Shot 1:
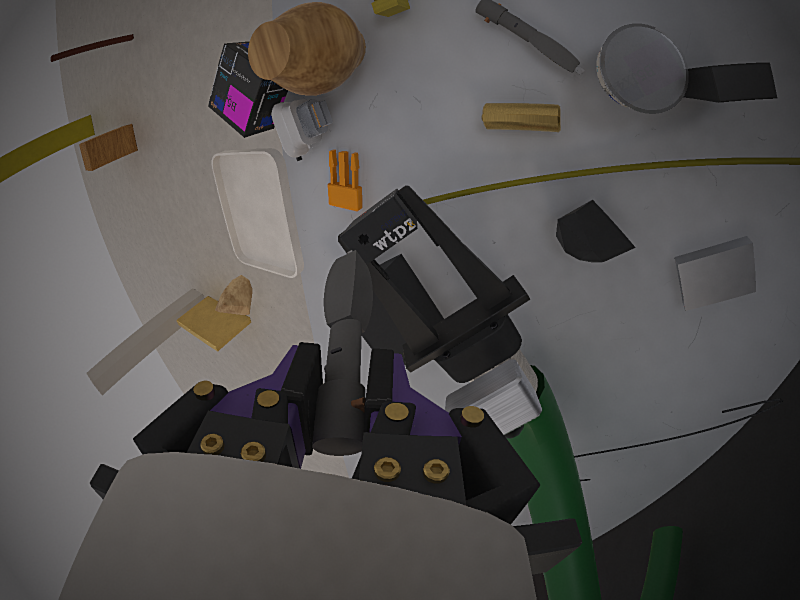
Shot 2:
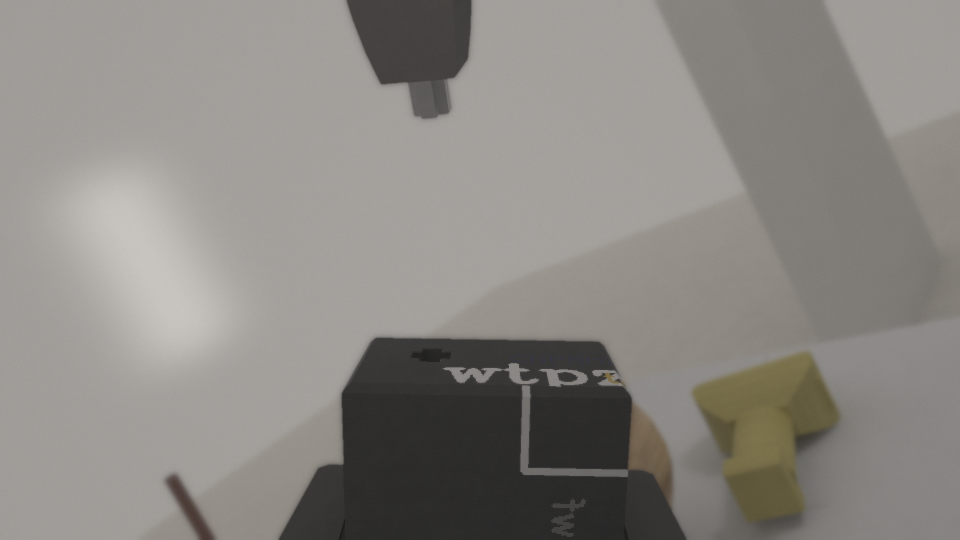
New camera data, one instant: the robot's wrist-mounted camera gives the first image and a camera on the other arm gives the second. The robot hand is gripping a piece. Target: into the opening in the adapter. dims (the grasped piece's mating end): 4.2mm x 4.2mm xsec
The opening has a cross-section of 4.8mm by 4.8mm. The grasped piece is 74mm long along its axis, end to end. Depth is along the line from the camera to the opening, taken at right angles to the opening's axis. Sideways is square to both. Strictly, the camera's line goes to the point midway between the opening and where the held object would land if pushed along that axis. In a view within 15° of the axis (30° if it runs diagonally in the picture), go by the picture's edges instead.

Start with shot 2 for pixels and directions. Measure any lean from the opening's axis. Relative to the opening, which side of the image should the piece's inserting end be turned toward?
Left

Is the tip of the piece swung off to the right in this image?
Yes.

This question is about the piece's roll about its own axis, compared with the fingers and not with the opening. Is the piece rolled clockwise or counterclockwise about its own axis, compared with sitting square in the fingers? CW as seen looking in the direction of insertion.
counterclockwise

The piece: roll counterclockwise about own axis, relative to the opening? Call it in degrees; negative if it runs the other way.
-10

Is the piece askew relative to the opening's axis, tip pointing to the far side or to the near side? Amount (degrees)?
far side, 18°

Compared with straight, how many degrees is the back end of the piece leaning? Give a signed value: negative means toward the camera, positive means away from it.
-18°

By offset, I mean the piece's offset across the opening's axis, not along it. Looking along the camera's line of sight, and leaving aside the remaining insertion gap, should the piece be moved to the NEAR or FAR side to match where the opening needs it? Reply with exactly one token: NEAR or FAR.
NEAR
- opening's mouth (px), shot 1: (363, 239)
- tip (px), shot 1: (352, 254)
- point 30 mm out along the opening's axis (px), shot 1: (353, 258)
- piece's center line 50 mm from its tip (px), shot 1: (343, 363)
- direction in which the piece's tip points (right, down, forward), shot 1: [-0.05, -0.68, 0.73]
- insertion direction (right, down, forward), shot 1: [0.03, -0.40, 0.92]
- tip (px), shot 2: (433, 113)
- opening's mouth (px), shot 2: (431, 354)
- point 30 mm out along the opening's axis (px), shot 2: (430, 103)
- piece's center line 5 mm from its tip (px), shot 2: (425, 69)
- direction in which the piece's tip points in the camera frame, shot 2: [0.13, 0.86, 0.50]
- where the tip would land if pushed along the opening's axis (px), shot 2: (433, 351)
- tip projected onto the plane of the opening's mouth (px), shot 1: (362, 237)

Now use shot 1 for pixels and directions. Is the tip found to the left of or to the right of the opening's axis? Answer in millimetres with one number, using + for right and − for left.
-1.0

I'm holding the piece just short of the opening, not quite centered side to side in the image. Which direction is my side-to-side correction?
Rightward.
